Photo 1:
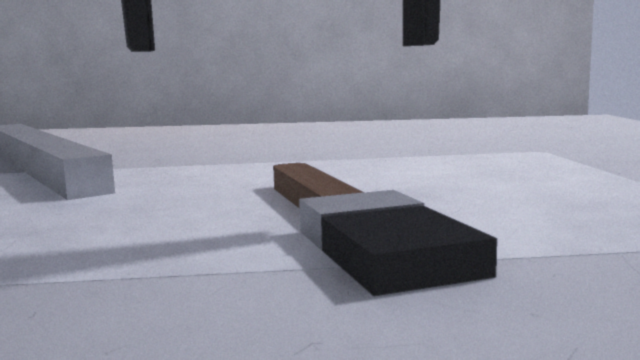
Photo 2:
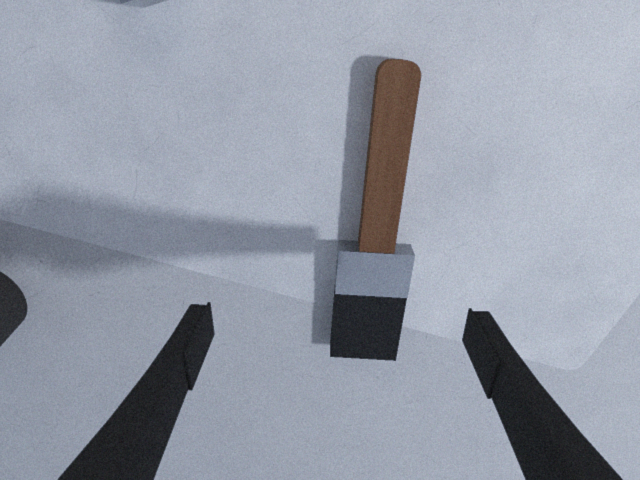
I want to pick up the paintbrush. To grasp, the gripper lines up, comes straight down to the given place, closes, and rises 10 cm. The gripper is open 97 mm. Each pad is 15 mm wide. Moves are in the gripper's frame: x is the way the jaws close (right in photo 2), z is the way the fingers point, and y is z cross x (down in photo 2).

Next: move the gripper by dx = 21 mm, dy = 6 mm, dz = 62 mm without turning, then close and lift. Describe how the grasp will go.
It's held firmly, and lifts cleanly.
